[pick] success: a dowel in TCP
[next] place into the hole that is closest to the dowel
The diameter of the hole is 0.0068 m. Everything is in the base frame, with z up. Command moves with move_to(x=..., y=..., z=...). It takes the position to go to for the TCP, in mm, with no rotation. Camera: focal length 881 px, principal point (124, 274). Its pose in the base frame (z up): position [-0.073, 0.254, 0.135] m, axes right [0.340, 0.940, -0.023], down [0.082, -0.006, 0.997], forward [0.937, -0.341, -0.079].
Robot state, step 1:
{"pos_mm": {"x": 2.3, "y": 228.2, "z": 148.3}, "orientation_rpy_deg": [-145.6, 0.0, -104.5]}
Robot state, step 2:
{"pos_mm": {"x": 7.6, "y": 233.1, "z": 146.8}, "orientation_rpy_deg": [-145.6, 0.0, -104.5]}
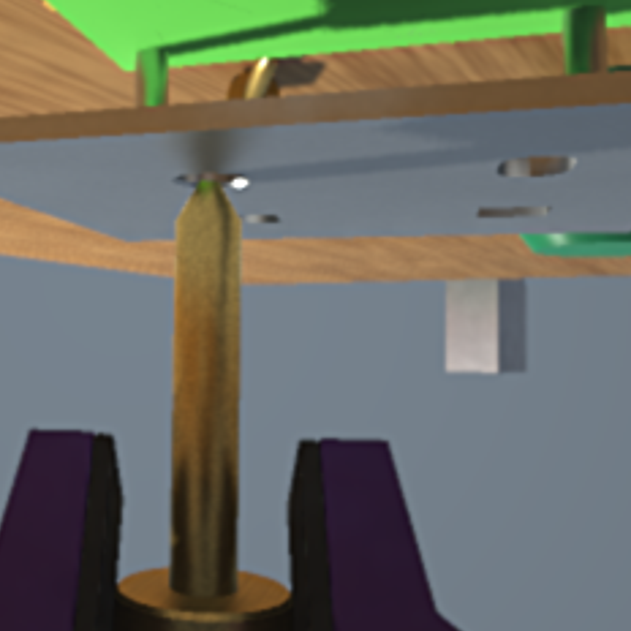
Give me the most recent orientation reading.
[-145.6, 0.0, -104.5]
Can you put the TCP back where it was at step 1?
move_to(x=2.3, y=228.2, z=148.3)
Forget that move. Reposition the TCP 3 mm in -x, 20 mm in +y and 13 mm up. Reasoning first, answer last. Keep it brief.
Now at {"x": 7.6, "y": 233.1, "z": 146.8}
Move by {"x": -3.0, "y": 20.0, "z": 13.0}
x: 7.6 - 3.0 = 4.6
y: 233.1 + 20.0 = 253.1
z: 146.8 + 13.0 = 159.8
So: move_to(x=4.6, y=253.1, z=159.8)
